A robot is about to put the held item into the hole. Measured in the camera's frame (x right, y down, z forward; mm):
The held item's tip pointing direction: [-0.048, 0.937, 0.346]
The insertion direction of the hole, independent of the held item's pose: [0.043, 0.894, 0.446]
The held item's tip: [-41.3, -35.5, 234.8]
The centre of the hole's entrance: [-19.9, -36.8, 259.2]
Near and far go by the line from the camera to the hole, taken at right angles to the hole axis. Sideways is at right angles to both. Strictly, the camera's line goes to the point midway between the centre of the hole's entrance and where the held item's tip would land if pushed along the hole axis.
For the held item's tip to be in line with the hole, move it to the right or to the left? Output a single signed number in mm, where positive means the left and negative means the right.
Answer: -23.9

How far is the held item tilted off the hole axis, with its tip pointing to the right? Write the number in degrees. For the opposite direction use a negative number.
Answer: -6

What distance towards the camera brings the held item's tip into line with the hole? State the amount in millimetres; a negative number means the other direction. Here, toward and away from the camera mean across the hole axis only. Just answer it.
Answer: -19.2

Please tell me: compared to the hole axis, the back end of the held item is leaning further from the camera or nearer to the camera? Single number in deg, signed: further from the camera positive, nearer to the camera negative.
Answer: 5
